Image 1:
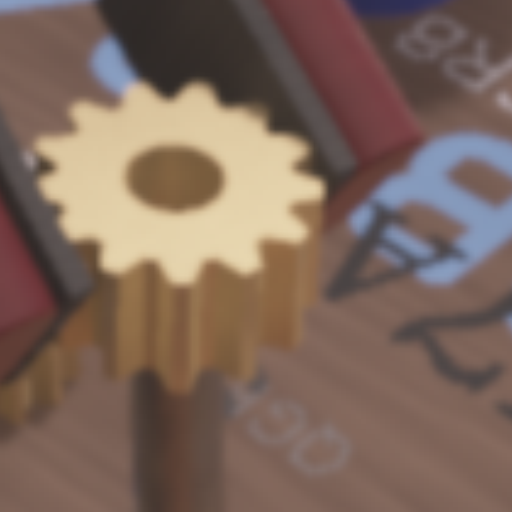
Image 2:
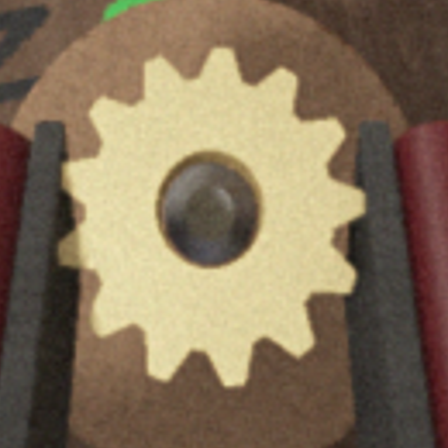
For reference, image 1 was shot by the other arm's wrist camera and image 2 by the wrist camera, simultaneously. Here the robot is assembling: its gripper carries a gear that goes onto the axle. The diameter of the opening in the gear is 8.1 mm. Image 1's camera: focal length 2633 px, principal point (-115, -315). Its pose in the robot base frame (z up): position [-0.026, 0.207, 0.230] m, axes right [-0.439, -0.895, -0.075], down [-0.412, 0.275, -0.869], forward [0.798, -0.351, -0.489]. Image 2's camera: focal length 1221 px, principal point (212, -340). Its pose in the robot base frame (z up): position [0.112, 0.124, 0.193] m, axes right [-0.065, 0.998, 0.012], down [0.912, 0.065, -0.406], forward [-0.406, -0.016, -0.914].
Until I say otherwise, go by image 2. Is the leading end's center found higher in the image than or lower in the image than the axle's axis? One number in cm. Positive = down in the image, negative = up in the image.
0.0
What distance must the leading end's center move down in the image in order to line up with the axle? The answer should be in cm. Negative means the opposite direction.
0.0
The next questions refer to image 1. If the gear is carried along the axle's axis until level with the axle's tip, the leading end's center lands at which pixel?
(173, 301)
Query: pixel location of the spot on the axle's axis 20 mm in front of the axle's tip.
(168, 105)
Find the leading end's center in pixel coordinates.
(172, 286)
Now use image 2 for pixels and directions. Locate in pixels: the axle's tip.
(209, 213)
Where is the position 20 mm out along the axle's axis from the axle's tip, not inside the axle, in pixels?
(212, 215)
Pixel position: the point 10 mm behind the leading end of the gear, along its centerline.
(209, 209)
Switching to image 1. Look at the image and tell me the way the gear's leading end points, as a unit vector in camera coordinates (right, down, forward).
[0.04, 0.85, 0.52]
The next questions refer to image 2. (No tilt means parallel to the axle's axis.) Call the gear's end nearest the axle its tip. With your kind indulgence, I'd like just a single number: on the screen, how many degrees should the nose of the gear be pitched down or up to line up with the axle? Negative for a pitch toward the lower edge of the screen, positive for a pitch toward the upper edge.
+3°
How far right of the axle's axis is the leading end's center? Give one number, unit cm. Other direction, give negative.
0.0
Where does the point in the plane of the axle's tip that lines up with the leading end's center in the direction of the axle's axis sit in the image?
(209, 214)
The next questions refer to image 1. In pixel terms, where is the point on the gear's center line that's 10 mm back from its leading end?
(174, 192)
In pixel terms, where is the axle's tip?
(173, 302)
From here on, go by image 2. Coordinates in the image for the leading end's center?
(210, 214)
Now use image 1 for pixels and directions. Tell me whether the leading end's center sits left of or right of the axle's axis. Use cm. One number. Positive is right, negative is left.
0.0
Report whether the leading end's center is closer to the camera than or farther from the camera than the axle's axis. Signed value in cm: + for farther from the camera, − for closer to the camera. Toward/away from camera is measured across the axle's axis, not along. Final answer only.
0.0
